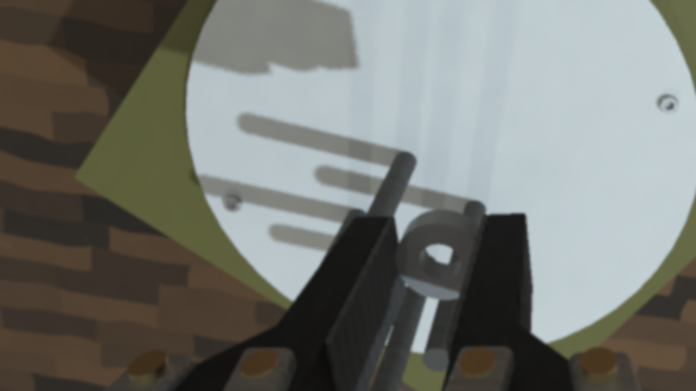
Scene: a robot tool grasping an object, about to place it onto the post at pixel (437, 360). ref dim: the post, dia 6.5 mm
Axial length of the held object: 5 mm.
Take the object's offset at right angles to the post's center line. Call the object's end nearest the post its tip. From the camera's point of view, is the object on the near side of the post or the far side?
The near side.
